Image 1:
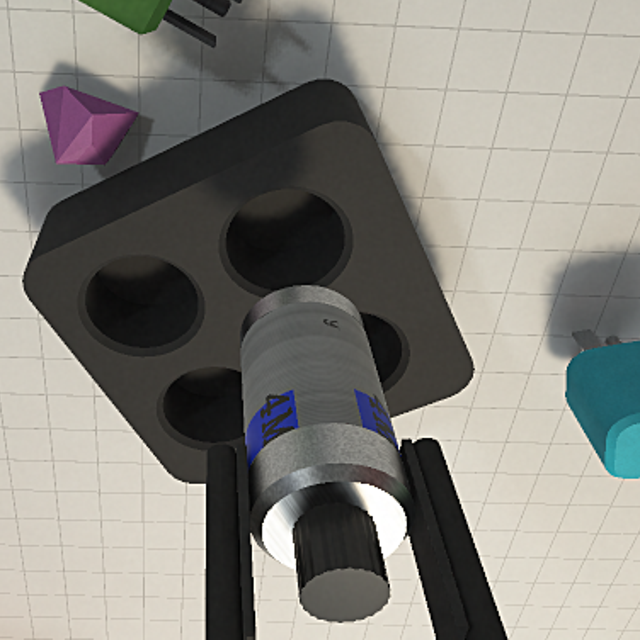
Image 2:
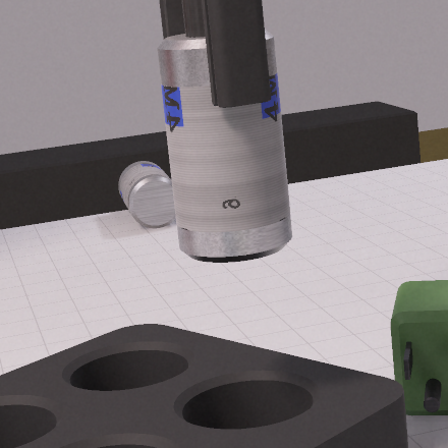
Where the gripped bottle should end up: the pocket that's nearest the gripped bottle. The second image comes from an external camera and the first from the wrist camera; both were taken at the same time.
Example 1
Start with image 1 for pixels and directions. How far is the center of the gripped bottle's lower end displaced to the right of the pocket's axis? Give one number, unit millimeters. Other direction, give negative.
+0.2
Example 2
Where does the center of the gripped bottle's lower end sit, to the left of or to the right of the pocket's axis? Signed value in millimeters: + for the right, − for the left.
+0.2
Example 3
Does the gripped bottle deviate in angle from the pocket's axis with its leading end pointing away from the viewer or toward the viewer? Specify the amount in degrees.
0 deg
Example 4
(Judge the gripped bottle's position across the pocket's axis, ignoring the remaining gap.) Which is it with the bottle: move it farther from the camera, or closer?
Move it farther from the camera, 1.4 mm.
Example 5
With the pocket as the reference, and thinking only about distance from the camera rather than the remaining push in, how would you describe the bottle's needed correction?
Further from the camera
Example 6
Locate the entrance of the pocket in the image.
x=285, y=245
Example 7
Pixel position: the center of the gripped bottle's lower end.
x=300, y=330
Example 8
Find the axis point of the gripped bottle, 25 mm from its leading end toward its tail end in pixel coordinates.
x=313, y=406
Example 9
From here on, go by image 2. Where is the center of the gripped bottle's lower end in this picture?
x=236, y=248
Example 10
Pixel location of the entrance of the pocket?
x=246, y=398
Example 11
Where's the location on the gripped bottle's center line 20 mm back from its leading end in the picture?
x=228, y=171
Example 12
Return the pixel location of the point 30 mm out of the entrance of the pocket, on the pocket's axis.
x=235, y=286
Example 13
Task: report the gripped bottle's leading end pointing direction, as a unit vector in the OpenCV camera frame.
[0.10, 0.98, 0.17]
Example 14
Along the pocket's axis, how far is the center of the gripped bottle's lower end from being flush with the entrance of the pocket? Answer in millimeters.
39.7 mm
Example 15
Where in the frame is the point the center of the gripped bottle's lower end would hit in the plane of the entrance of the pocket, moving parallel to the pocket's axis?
x=251, y=396
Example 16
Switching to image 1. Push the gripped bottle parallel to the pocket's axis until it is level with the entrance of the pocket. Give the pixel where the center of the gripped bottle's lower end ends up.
x=286, y=241
